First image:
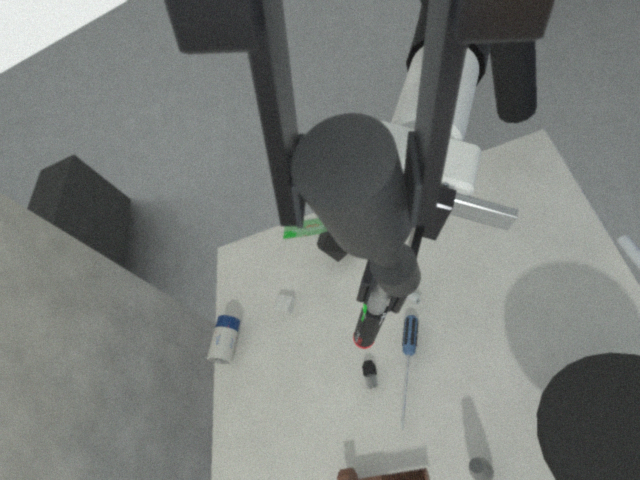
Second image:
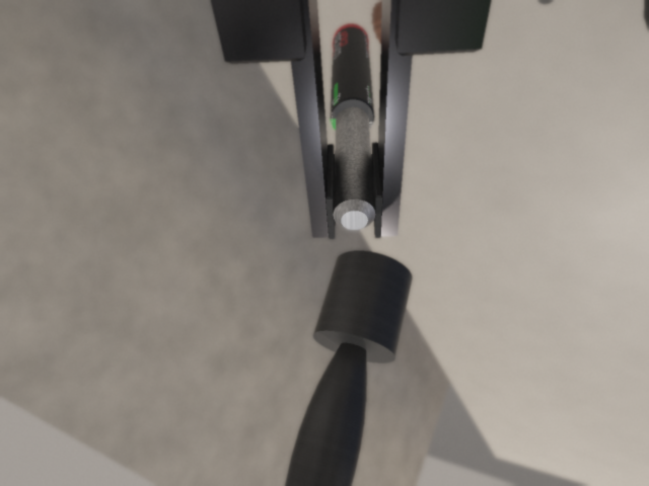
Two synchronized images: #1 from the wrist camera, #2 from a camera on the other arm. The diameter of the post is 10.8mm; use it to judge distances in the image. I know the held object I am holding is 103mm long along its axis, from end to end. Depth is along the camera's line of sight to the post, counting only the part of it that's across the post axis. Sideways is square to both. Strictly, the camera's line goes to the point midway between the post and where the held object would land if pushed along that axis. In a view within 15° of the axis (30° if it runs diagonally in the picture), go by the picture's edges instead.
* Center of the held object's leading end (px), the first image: [399, 276]
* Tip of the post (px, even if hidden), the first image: [389, 271]
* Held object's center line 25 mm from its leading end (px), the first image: [391, 259]
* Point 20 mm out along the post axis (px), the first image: [396, 252]
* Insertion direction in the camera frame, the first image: [-0.03, 0.50, 0.87]
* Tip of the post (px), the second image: [354, 220]
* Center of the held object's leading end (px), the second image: [373, 269]
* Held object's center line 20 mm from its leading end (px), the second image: [353, 346]
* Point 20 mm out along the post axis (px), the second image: [355, 283]
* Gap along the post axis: 11 mm
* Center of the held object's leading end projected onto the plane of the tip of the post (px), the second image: [372, 237]
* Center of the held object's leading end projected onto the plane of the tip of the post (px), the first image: [395, 286]

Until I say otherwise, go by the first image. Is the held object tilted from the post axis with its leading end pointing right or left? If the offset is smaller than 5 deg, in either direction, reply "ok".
Right

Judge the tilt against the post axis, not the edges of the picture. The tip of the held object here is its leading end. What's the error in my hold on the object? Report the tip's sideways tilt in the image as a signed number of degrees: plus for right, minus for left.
14°

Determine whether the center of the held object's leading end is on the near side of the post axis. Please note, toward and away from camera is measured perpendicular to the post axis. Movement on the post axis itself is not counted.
Yes

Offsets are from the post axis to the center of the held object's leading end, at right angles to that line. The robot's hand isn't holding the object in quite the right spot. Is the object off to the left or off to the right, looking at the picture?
It's off to the right.

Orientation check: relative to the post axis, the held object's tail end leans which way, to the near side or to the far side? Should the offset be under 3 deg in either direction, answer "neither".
Near side

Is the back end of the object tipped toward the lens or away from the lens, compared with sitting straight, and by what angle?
Toward the lens, 15°

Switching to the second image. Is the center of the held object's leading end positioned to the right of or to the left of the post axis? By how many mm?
4 mm right

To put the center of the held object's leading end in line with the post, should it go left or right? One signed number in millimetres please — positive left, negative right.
4

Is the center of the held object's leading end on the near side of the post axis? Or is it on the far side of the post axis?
Far side
